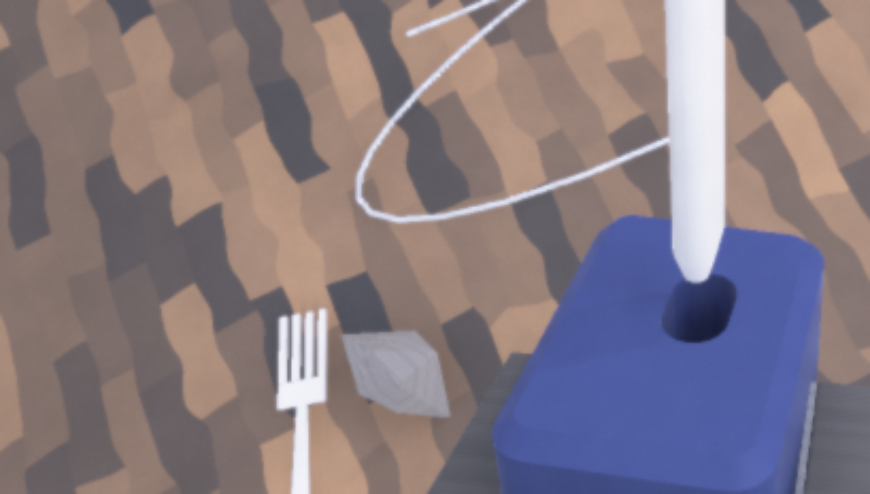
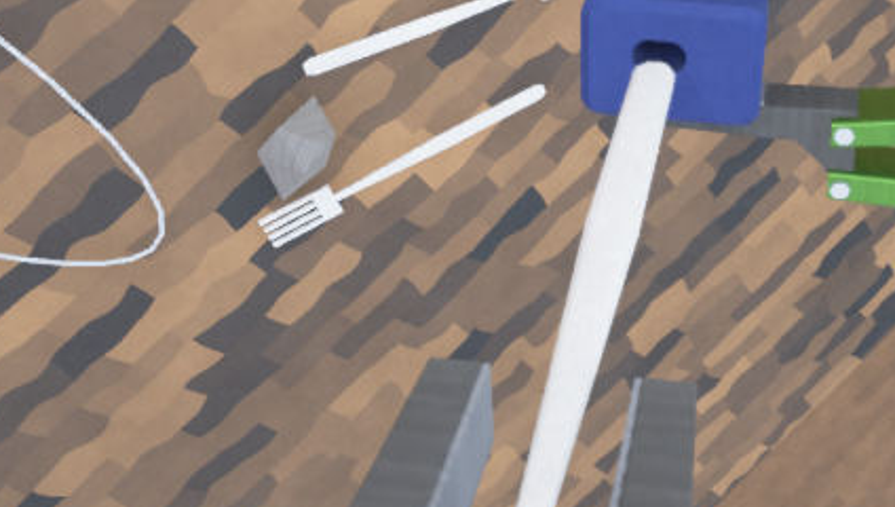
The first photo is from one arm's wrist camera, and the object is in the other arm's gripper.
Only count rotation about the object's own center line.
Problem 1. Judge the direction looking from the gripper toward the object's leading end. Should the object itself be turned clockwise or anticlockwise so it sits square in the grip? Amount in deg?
0°

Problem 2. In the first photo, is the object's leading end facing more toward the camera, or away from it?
Away

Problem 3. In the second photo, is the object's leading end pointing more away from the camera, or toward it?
Away
